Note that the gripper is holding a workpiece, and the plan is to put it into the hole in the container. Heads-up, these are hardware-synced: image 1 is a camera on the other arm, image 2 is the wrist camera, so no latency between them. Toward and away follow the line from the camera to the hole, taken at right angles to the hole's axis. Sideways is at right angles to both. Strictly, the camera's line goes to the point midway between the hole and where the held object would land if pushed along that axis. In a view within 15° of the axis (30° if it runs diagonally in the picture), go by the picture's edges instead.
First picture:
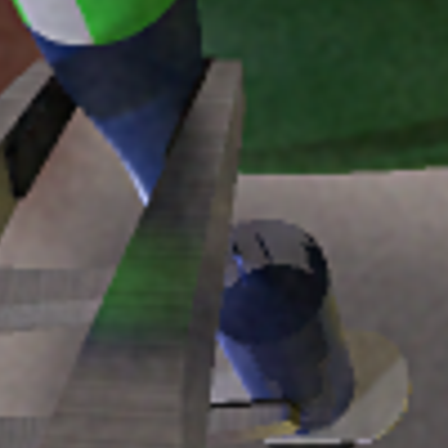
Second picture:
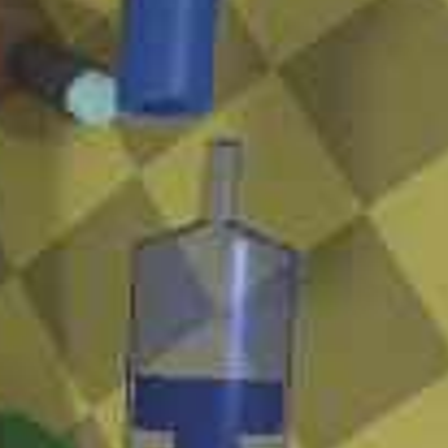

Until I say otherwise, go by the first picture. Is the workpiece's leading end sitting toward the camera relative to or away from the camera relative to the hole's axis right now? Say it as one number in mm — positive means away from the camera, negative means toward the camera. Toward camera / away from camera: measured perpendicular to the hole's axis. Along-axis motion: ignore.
-7.9
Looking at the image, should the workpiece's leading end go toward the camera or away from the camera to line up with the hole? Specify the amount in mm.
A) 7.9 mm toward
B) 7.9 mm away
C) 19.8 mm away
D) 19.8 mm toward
B
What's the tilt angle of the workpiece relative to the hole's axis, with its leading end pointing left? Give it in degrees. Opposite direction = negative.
+1
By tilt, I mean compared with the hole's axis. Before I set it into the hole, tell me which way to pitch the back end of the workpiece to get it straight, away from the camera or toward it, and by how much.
Toward the camera by 2°
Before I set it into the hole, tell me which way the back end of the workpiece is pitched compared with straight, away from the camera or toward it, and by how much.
Away from the camera by 2°
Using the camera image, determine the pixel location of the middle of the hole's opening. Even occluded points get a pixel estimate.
[187, 201]
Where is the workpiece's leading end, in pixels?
[248, 245]
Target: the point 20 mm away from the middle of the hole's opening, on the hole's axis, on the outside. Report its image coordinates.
[213, 264]
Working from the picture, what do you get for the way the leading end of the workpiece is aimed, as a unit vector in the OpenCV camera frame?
[0.00, -0.54, -0.84]
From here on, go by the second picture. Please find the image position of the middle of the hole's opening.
[162, 107]
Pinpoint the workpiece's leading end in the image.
[224, 142]
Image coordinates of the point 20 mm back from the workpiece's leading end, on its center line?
[212, 314]
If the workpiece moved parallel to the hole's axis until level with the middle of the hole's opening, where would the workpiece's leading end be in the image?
[224, 122]
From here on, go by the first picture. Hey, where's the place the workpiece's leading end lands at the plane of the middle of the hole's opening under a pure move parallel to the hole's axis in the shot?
[245, 237]
